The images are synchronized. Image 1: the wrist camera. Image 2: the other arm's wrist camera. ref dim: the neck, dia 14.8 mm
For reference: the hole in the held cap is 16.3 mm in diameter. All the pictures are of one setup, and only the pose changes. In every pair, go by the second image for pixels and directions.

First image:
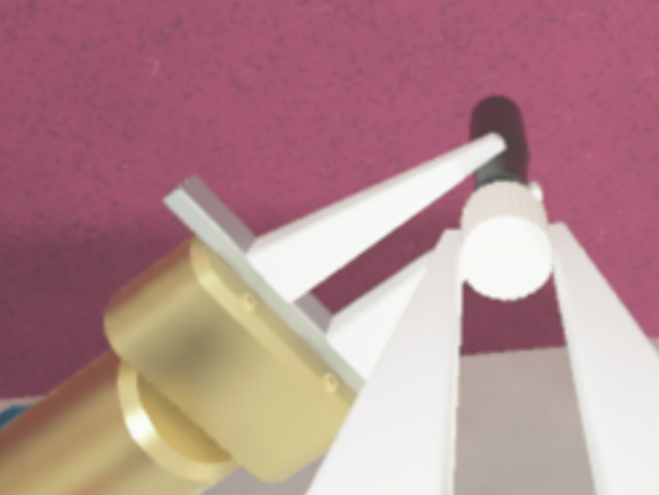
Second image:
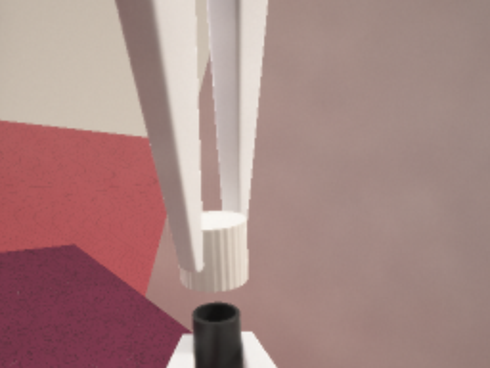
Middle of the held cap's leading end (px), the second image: (214, 278)
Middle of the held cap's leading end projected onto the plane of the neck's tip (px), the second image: (216, 312)

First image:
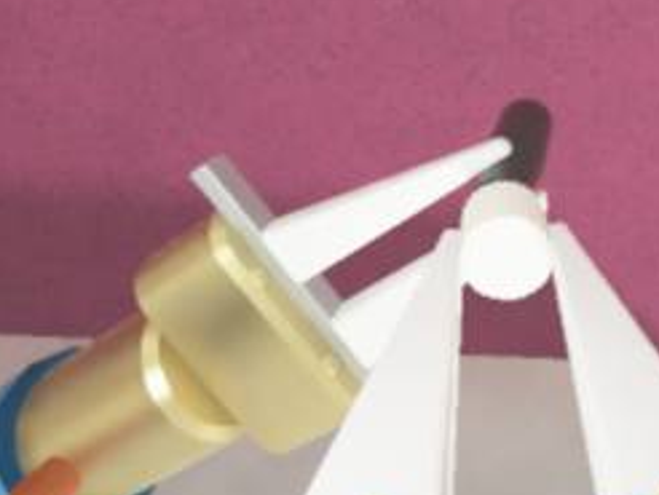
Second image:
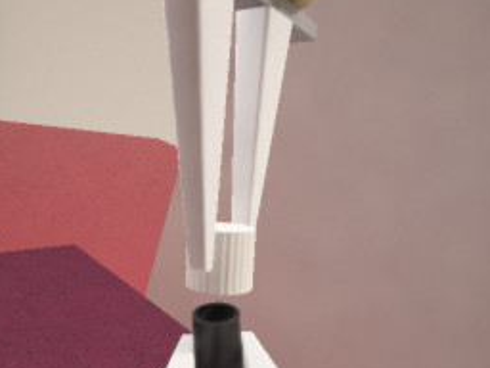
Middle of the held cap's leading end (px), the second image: (218, 285)
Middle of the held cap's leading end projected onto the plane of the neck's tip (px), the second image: (219, 309)

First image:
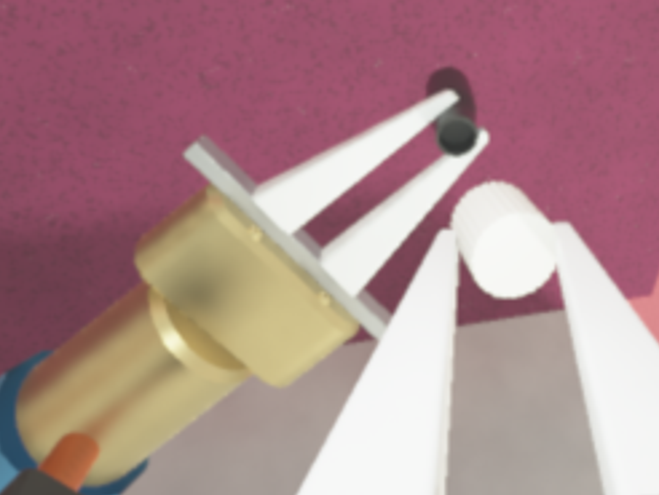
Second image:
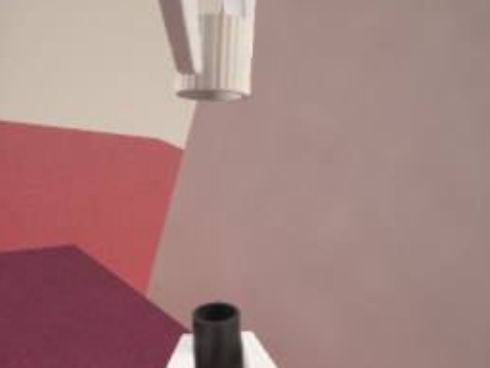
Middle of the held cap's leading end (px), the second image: (212, 95)
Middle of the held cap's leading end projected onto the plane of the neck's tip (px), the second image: (222, 306)
